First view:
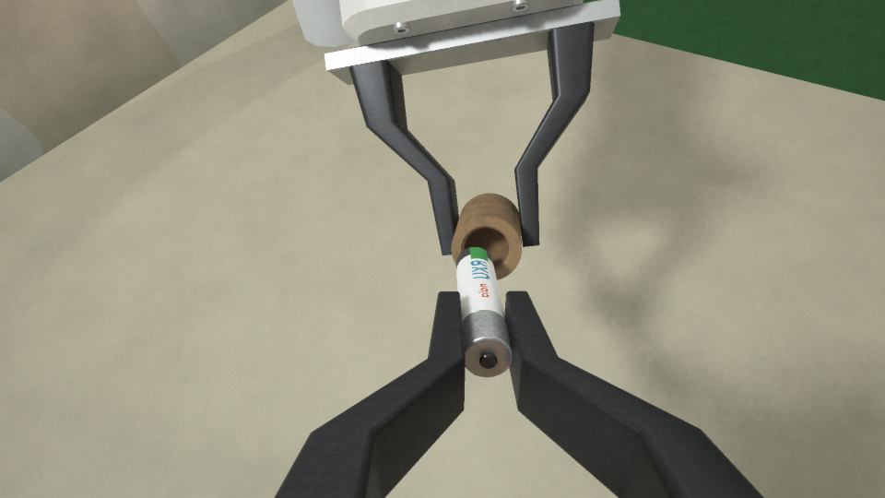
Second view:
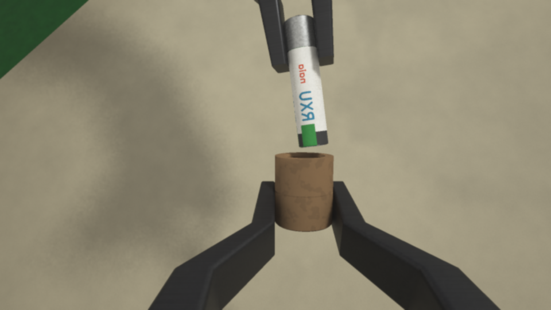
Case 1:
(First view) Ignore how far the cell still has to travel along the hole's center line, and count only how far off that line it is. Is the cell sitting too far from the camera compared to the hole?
Yes
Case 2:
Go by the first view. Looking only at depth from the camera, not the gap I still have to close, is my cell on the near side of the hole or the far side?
It's on the far side.
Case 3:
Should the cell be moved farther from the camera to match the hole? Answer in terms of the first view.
No
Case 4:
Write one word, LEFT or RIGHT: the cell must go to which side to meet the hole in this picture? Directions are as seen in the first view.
RIGHT
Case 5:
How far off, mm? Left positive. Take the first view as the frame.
2.8 mm
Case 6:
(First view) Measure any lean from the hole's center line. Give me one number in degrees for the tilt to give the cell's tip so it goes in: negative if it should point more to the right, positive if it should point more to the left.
-8°
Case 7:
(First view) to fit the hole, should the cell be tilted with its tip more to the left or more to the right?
right
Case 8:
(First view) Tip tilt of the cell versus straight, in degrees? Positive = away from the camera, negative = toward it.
-2°
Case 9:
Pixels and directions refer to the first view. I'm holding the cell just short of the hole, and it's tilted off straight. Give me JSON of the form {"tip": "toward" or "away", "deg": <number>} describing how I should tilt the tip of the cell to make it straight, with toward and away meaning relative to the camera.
{"tip": "away", "deg": 2}
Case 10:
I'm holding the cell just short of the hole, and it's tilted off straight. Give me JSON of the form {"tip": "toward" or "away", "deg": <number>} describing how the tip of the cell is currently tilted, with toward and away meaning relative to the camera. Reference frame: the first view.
{"tip": "toward", "deg": 2}
